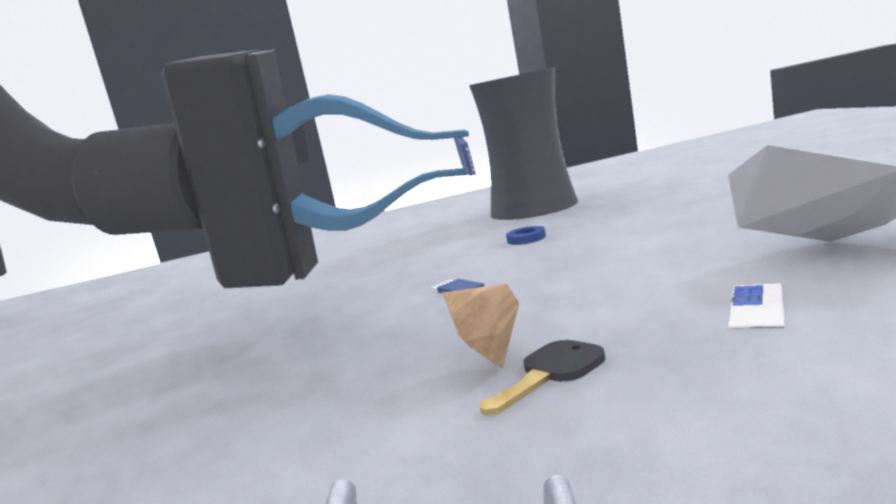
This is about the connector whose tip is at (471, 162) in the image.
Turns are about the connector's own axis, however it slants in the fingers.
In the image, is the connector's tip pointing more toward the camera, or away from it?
toward

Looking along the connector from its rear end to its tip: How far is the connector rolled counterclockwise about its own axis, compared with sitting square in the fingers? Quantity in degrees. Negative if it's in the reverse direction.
-10
